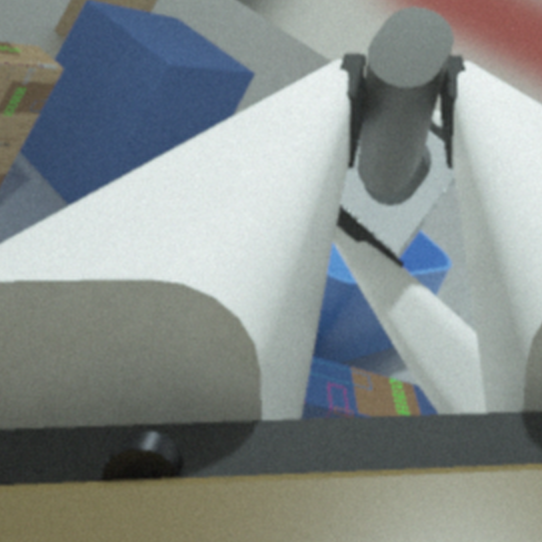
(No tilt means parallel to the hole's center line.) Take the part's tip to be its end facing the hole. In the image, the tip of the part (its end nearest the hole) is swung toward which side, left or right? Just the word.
left

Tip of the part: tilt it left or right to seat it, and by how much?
Right by 4°

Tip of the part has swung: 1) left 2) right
1

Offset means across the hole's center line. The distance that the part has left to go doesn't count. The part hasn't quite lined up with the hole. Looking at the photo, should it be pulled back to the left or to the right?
It should be pulled back to the right.

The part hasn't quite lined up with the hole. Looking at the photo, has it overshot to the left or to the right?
It has overshot to the left.

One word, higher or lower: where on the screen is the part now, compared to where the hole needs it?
lower

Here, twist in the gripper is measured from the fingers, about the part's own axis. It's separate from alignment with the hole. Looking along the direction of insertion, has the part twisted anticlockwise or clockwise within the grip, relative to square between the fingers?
clockwise

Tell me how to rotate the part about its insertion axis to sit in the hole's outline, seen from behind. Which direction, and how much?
Clockwise, 11 degrees

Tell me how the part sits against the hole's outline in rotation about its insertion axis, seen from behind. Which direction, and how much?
Counterclockwise, 11 degrees

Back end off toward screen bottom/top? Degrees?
Toward screen top, 13°
